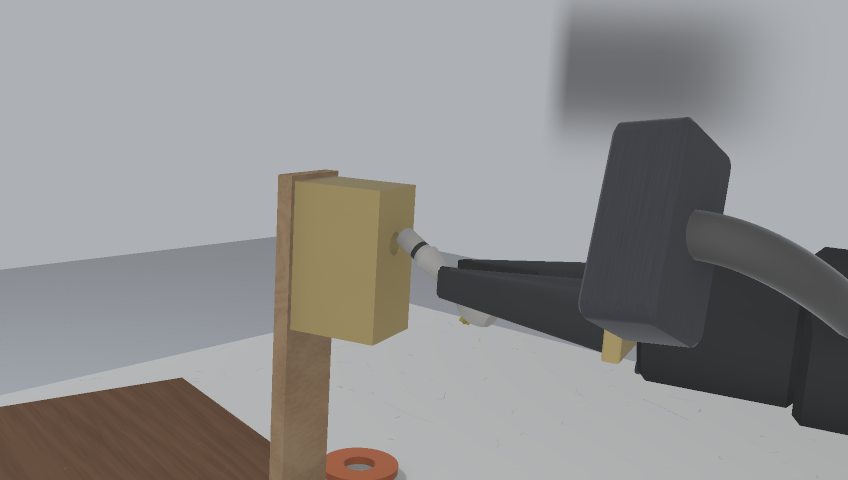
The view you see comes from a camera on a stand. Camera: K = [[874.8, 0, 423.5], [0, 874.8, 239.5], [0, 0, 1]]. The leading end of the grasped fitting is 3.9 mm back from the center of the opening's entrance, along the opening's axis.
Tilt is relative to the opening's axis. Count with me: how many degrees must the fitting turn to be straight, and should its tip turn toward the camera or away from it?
8.0 degrees, toward the camera.

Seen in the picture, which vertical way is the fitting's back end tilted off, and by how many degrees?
Down, 30.9°

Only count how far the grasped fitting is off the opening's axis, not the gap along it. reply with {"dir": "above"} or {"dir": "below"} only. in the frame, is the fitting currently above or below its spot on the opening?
{"dir": "above"}

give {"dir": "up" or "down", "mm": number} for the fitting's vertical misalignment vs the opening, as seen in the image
{"dir": "up", "mm": 4}

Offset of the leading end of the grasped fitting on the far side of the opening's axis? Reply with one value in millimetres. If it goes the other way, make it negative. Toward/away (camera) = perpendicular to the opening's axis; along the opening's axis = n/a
-1
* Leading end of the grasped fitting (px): (404, 235)
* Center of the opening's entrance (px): (395, 243)
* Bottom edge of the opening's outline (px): (393, 255)
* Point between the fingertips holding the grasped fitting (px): (449, 277)
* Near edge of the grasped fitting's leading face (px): (399, 234)
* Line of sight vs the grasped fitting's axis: 61.3°
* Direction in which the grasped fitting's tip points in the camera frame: [-0.65, -0.61, 0.46]
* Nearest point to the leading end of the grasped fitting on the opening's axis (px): (403, 244)
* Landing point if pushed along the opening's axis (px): (396, 234)
